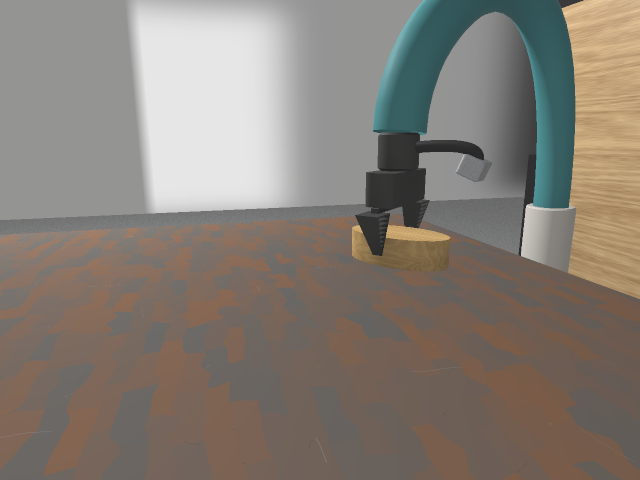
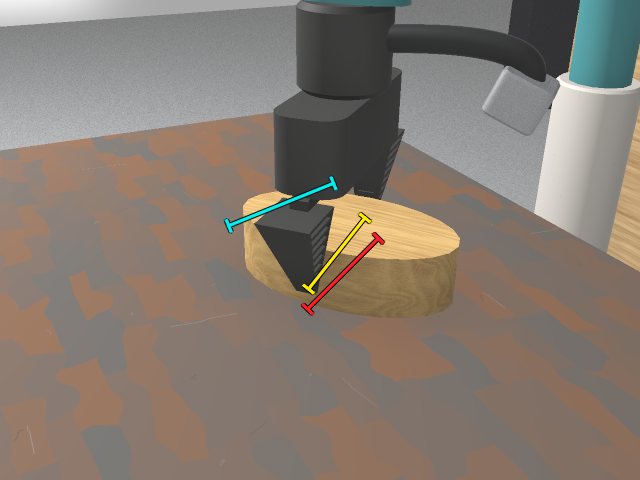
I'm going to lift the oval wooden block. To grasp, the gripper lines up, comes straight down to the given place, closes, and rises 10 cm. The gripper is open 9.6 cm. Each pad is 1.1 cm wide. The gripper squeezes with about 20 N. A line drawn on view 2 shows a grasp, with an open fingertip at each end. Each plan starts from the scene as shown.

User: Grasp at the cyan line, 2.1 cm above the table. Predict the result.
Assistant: A finger catches its edge, and pushes it aside.

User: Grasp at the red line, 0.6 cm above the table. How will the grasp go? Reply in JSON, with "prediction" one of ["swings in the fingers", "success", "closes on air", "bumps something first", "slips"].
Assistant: {"prediction": "success"}
